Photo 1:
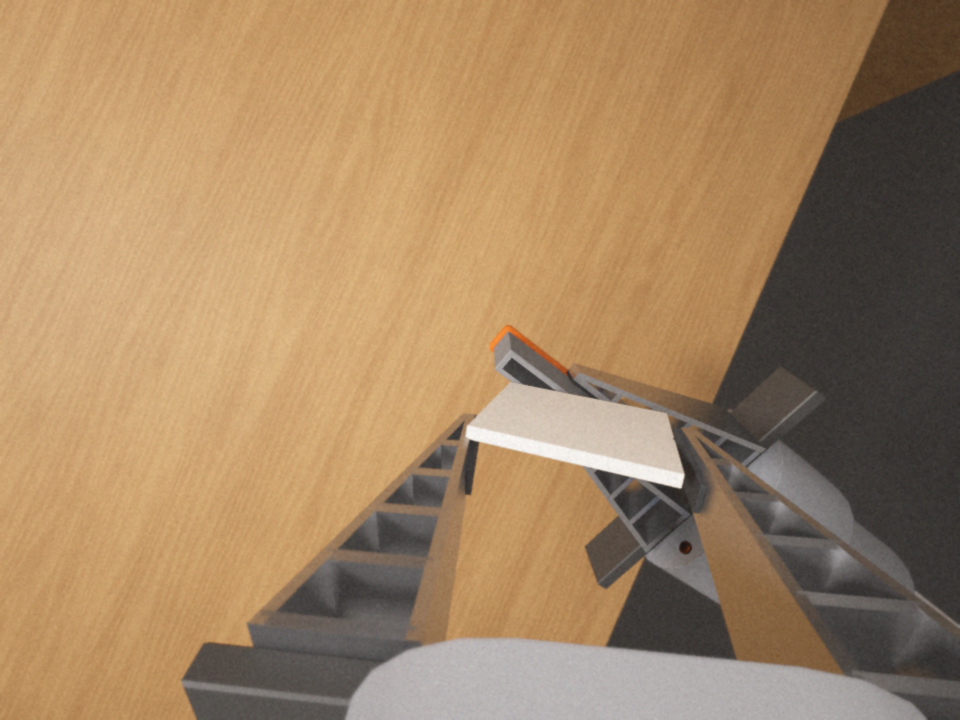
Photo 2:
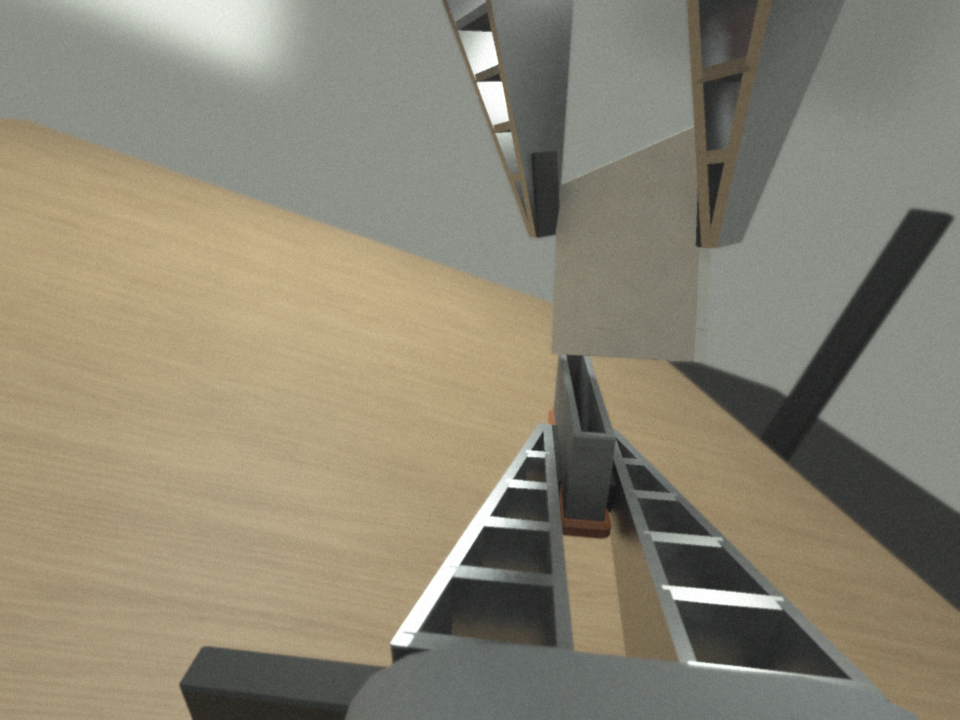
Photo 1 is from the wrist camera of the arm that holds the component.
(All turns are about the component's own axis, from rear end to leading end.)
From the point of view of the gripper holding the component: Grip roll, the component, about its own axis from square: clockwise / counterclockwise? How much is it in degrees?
Clockwise, 5°
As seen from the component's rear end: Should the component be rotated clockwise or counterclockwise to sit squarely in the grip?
Counterclockwise
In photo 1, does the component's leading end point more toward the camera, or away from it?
Away
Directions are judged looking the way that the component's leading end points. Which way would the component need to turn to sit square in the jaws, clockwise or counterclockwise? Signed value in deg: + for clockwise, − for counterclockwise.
-5
